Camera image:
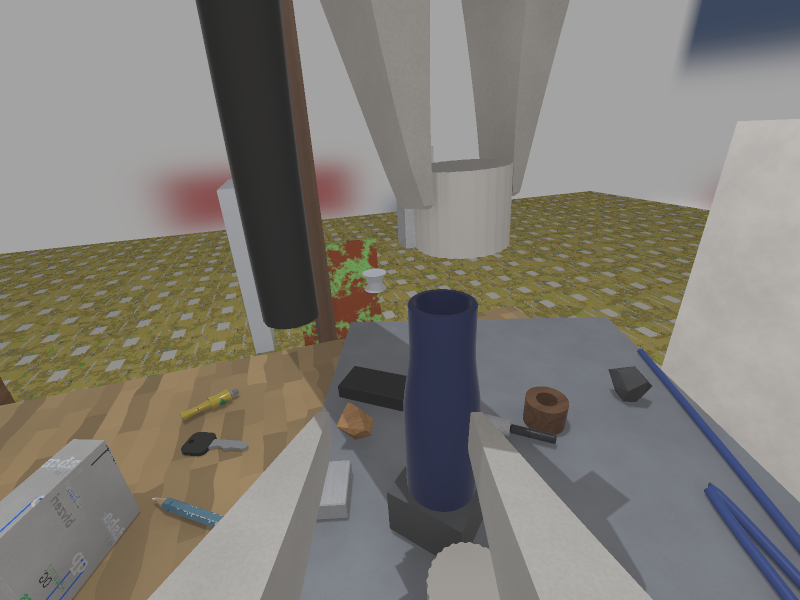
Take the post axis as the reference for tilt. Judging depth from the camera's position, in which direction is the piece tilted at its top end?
Toward the camera's position
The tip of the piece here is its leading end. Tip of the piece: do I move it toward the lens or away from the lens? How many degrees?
Toward the lens, 2°
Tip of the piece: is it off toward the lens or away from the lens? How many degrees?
Away from the lens, 2°
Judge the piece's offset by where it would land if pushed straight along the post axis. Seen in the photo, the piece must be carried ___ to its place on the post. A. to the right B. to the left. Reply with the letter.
B
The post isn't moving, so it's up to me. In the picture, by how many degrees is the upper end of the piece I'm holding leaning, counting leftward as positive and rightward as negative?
2°
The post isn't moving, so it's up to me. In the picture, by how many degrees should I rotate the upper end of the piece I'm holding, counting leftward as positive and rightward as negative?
-2°
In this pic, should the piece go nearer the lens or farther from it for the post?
Nearer
